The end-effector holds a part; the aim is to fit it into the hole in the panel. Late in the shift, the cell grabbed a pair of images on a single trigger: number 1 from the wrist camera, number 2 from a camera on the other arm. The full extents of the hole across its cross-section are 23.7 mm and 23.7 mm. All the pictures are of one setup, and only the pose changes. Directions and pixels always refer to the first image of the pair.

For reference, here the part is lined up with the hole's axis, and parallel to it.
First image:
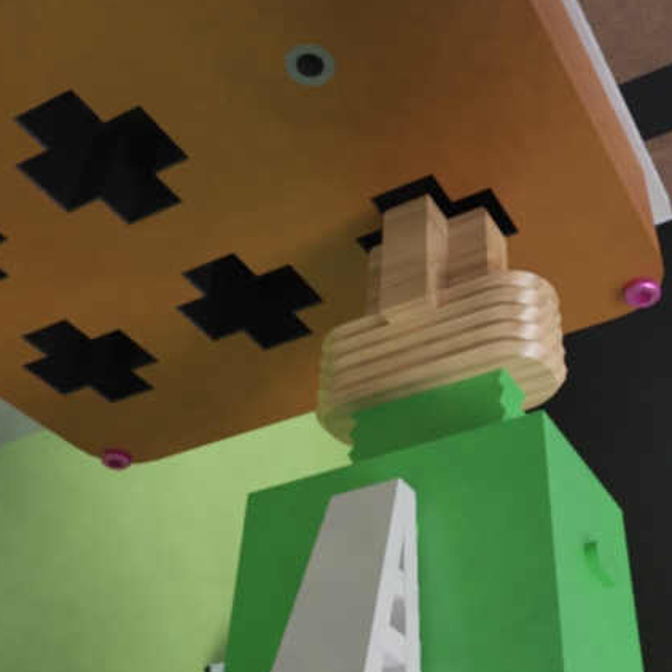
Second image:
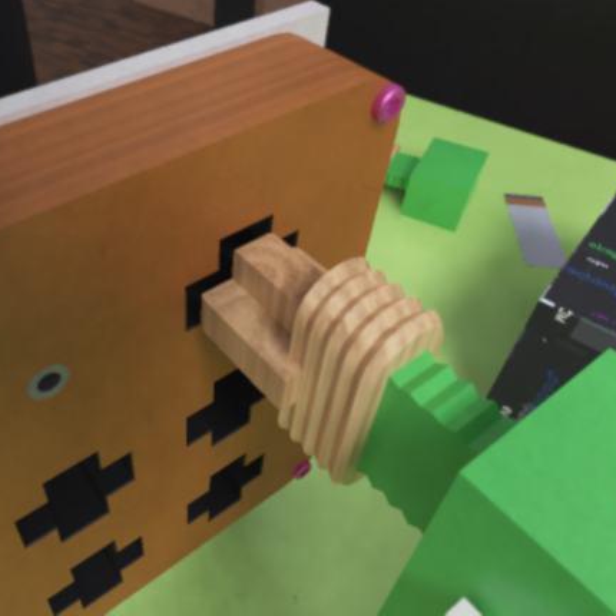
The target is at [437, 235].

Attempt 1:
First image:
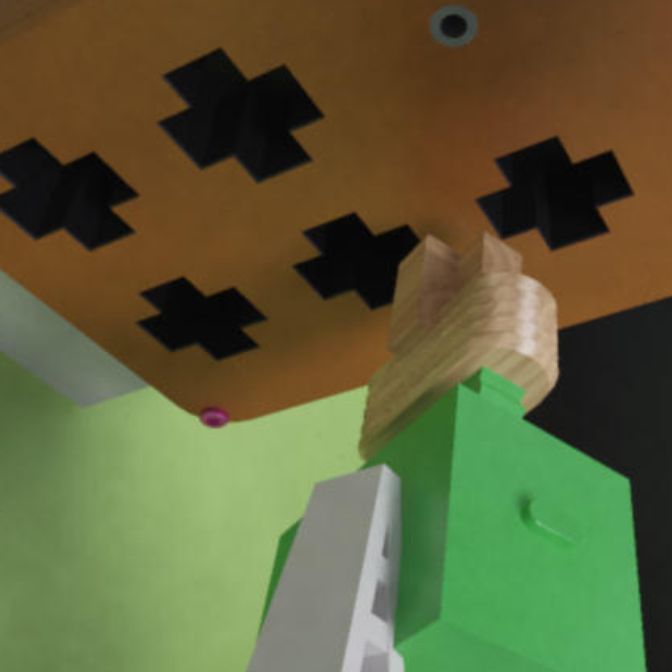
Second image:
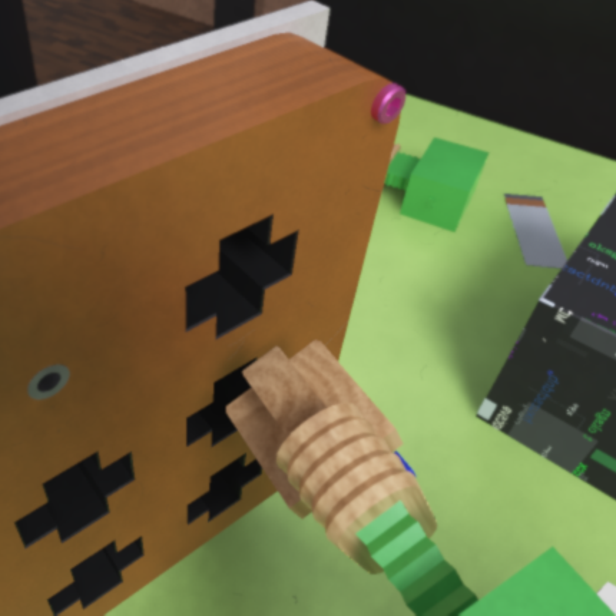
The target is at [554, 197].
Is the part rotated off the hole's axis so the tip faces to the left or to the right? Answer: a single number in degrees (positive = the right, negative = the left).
3

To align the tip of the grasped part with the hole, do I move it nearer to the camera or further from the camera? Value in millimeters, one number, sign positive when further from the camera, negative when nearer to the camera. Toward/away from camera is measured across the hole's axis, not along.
-6.8

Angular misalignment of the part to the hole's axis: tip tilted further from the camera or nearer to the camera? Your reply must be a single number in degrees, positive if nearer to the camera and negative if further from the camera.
-8
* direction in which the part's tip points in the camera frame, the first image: [0.07, -0.69, 0.72]

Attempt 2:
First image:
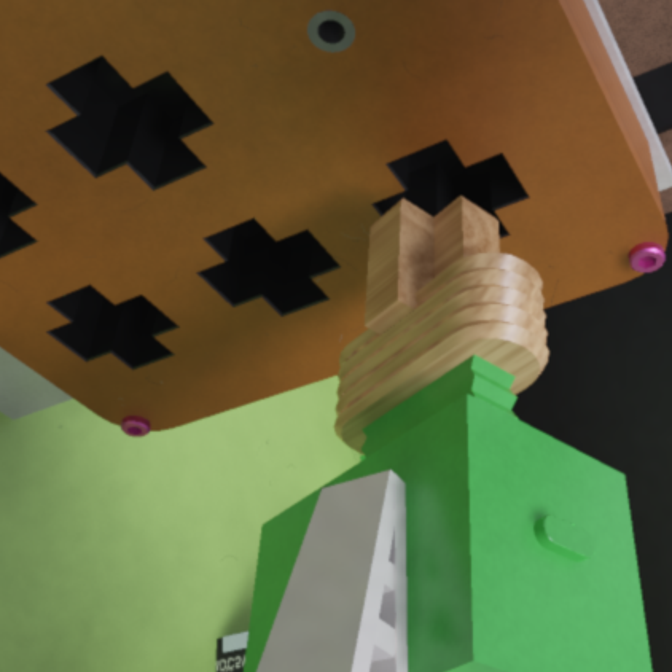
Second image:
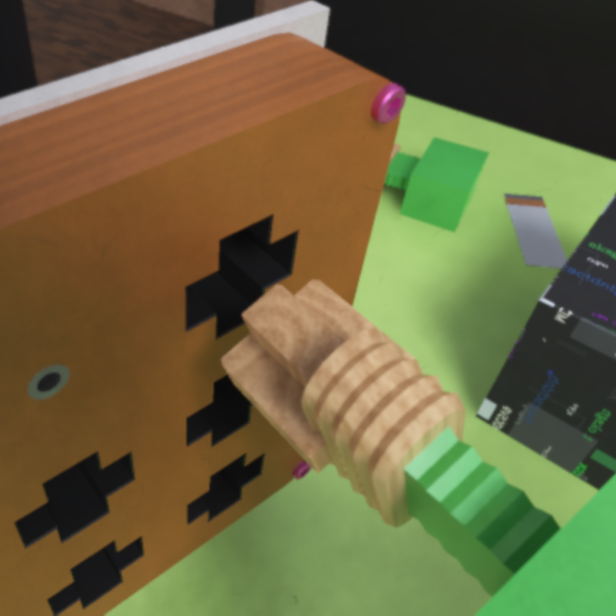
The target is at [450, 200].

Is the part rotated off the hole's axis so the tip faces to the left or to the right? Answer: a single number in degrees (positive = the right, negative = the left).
0

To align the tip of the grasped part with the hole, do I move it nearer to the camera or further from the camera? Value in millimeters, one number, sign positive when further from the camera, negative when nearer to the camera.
1.1

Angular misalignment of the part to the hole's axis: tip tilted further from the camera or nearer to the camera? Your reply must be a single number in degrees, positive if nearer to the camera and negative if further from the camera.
0
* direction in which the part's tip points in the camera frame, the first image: [0.00, -0.78, 0.63]
